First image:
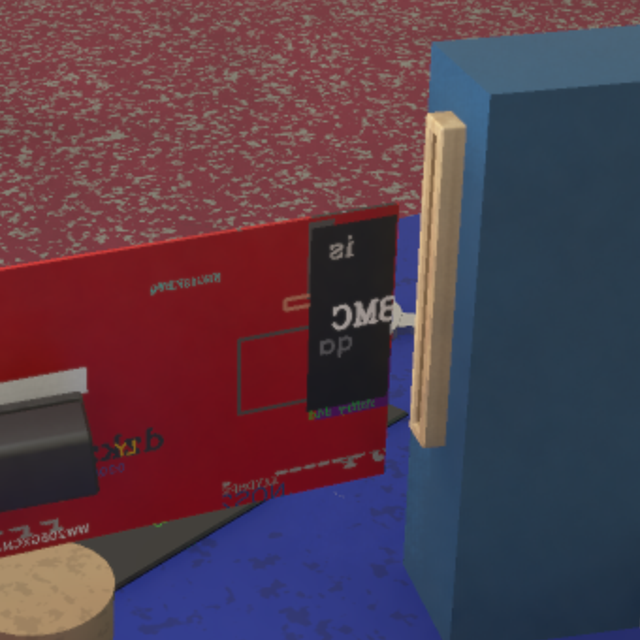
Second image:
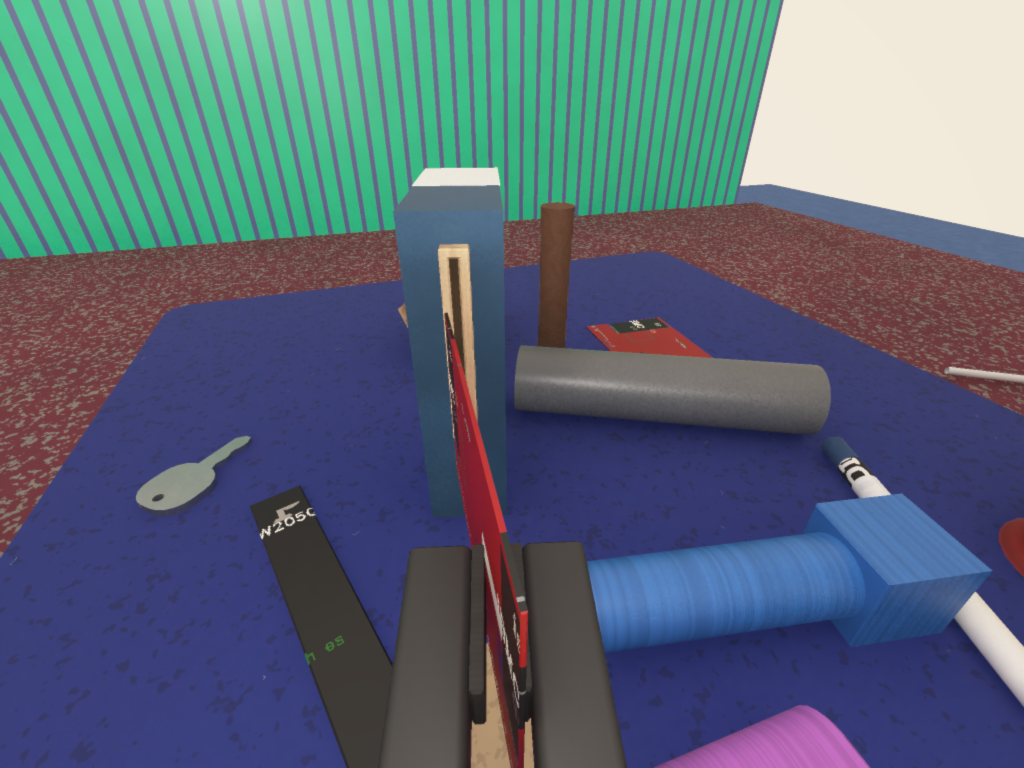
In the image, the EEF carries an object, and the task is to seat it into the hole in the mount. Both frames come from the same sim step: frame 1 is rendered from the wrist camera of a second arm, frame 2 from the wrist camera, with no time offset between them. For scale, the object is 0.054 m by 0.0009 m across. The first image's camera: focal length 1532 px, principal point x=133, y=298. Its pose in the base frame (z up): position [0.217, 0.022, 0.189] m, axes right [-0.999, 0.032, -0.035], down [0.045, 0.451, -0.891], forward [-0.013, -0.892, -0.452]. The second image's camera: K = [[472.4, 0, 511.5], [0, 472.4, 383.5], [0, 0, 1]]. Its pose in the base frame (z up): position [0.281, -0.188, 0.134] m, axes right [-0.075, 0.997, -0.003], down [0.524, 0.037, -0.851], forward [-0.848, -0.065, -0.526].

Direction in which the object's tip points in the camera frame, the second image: [-0.22, -0.51, 0.83]
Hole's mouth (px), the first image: x=424, y=287
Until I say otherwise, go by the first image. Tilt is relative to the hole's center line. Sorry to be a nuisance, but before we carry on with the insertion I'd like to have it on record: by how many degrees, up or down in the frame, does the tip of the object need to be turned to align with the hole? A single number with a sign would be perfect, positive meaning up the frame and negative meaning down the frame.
-4°
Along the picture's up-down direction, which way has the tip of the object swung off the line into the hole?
Upward
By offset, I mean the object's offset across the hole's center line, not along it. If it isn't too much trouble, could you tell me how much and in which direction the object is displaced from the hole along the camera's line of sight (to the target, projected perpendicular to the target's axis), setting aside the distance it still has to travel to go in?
8.0 mm away from the camera
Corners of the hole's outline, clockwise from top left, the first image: x=430, y=131, x=435, y=137, x=418, y=430, x=413, y=422
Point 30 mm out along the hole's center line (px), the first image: x=252, y=305
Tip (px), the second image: x=452, y=399
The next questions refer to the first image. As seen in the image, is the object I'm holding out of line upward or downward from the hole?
downward
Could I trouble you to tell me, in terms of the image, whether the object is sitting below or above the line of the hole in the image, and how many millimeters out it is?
Below, 9.1 mm
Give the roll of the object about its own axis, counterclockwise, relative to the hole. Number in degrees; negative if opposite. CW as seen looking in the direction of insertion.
0
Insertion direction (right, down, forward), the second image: [-0.05, -0.53, 0.85]
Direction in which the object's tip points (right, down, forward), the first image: [0.95, -0.17, 0.27]
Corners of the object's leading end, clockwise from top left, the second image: x=444, y=317, x=448, y=317, x=459, y=466, x=456, y=466
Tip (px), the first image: x=391, y=343
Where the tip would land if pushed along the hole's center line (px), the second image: x=453, y=390
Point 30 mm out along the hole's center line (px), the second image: x=454, y=417
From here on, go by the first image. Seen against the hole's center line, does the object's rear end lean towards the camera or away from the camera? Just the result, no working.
Towards
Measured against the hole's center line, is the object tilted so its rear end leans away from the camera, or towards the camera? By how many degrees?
9 degrees towards
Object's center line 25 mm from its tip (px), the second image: x=464, y=453
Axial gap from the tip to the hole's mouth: 4.5 mm
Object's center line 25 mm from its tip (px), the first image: x=259, y=369
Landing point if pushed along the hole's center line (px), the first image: x=415, y=340
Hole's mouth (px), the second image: x=460, y=355
